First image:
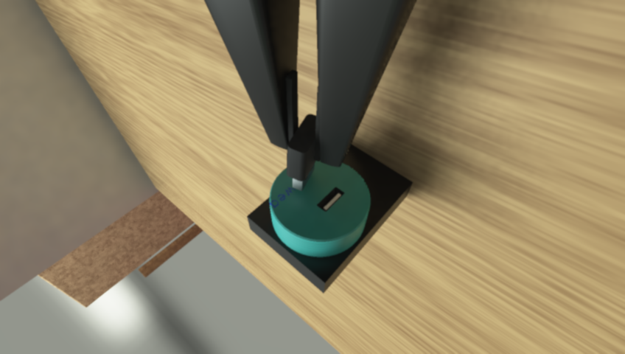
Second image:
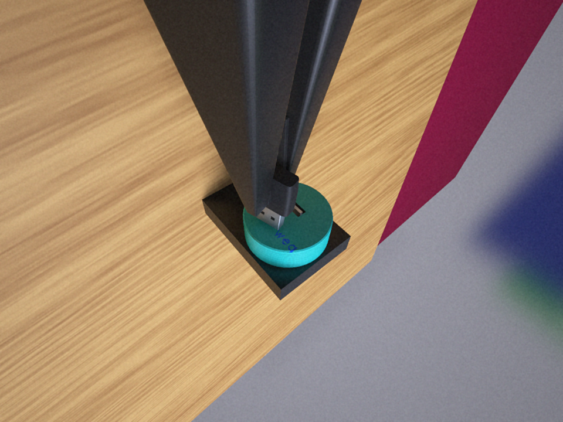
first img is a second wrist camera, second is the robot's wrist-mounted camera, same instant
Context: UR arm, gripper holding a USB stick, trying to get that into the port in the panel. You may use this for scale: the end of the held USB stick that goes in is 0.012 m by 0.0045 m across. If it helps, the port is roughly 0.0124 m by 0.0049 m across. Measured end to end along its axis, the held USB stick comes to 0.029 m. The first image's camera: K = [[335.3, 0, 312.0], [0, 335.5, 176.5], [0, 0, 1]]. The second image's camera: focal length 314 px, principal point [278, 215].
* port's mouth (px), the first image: [330, 199]
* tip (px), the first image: [303, 178]
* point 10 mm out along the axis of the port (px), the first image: [332, 184]
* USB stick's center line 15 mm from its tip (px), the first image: [305, 156]
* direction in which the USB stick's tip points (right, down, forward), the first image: [-0.06, 0.55, 0.83]
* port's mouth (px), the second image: [293, 206]
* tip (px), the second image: [269, 220]
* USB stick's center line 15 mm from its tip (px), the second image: [272, 197]
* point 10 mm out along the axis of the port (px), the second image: [294, 191]
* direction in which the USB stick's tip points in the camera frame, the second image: [-0.10, 0.63, 0.77]
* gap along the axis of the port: 1 mm
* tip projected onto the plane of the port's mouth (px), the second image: [269, 222]
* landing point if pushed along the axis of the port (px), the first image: [303, 180]

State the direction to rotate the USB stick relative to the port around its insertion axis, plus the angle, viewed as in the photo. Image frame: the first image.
clockwise, 17°

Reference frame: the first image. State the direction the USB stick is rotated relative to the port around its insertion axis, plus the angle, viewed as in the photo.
counterclockwise, 17°

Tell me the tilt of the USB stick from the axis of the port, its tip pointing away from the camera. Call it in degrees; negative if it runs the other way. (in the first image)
4

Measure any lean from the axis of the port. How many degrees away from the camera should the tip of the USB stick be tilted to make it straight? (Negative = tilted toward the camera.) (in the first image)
-4°

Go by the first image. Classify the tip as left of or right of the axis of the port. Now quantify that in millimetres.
12 mm left

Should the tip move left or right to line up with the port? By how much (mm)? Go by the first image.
12 mm right

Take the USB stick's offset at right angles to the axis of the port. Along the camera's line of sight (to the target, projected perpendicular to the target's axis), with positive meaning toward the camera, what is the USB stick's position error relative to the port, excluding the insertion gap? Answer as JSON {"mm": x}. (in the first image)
{"mm": -9}

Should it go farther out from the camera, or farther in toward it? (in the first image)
Farther in toward the camera, 9 mm.
